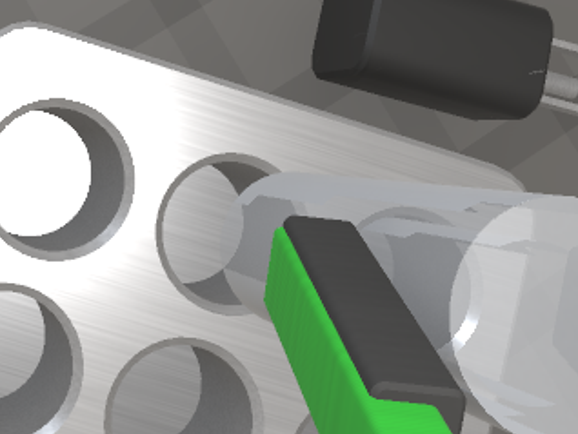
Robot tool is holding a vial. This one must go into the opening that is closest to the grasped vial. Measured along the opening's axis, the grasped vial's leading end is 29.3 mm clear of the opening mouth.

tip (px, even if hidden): (291, 248)
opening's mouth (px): (233, 233)
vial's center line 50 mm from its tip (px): (425, 283)
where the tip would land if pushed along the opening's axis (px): (239, 233)
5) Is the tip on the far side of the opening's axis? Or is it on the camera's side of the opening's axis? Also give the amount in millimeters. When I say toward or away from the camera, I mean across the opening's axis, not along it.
far side, 1 mm
